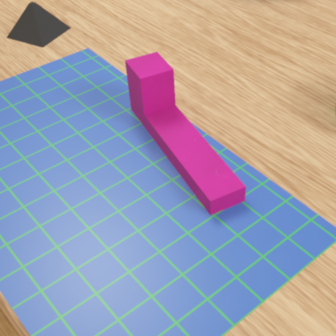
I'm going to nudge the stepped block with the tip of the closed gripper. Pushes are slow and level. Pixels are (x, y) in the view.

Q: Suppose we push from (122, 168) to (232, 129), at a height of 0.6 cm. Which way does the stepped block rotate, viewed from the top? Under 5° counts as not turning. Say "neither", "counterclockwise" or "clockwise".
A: counterclockwise
